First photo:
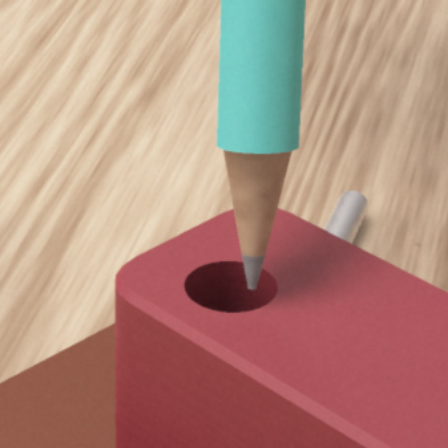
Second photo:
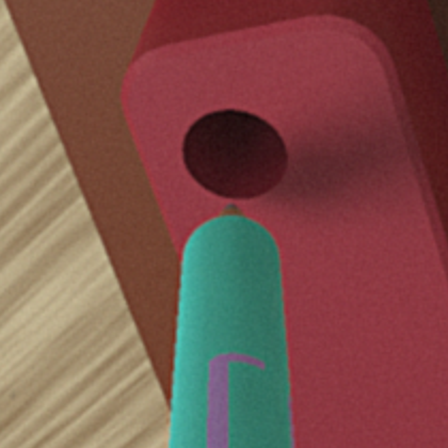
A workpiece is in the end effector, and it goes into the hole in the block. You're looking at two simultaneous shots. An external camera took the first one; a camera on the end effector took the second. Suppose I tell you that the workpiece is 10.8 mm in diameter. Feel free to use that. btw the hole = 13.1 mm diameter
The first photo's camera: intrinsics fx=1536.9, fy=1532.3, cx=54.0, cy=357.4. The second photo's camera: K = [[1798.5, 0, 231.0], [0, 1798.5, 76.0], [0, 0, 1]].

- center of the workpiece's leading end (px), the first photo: (252, 288)
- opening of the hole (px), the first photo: (230, 286)
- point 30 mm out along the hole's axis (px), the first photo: (240, 92)
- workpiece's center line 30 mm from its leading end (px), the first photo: (260, 66)
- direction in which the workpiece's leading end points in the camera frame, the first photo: [0.00, 0.95, 0.31]
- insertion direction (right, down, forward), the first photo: [0.03, 0.80, 0.59]
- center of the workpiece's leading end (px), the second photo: (231, 207)
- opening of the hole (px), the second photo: (234, 155)
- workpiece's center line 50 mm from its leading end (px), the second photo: (231, 369)
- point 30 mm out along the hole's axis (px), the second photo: (193, 303)
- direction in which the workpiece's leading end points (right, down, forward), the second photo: [0.00, -0.24, 0.97]
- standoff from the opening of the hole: 3.0 mm
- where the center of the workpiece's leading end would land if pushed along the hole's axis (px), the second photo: (235, 193)
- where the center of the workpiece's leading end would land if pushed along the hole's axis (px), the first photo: (251, 306)
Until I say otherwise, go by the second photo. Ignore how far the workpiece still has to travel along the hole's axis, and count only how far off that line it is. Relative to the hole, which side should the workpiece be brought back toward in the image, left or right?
Left
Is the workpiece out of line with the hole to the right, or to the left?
right
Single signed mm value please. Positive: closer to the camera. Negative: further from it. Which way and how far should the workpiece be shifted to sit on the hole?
5.5
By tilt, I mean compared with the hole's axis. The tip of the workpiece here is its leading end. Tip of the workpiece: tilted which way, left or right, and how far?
5° to the left
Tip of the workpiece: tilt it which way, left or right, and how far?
5° to the right
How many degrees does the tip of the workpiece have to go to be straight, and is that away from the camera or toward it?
18°, toward the camera
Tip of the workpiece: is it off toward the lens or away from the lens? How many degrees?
Away from the lens, 18°
